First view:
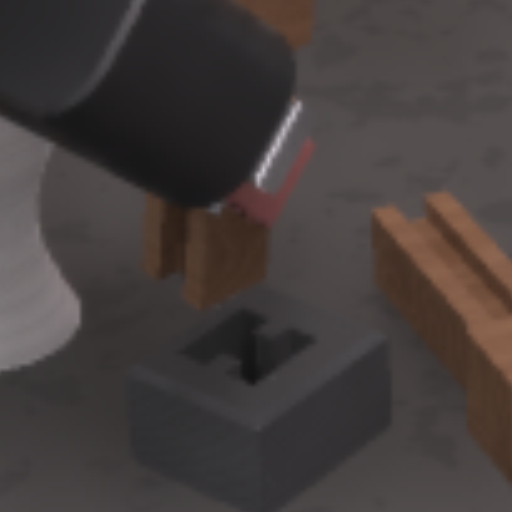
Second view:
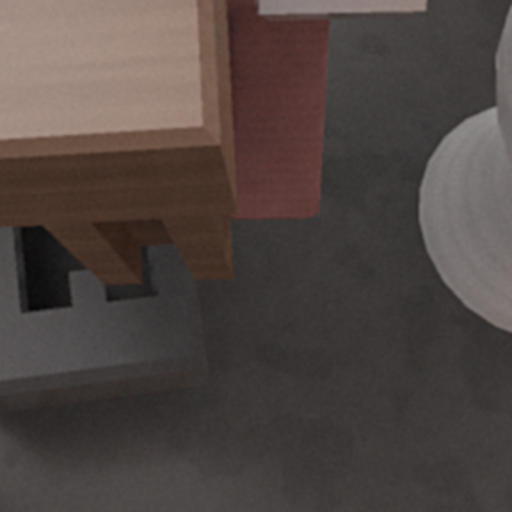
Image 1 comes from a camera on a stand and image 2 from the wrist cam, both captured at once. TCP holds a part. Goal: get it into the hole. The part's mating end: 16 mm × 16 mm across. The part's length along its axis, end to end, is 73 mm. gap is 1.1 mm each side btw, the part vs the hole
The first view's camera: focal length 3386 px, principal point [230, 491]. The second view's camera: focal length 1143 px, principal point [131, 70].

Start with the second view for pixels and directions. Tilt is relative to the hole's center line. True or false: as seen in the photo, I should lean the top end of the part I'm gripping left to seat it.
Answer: False
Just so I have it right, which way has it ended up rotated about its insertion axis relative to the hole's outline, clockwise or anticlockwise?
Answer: Clockwise
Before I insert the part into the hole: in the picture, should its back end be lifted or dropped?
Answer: Lifted
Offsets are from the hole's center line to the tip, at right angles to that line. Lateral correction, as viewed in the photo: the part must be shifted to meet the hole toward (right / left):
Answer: Left
